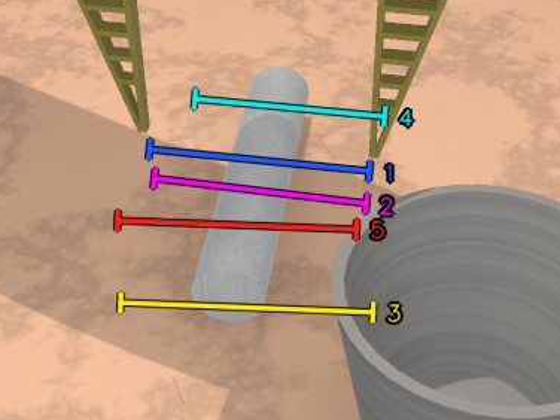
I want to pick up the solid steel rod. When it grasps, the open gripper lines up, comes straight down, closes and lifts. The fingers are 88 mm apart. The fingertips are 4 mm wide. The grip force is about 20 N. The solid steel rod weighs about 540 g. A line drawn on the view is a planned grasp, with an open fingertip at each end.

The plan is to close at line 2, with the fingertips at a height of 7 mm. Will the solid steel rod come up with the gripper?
Yes.
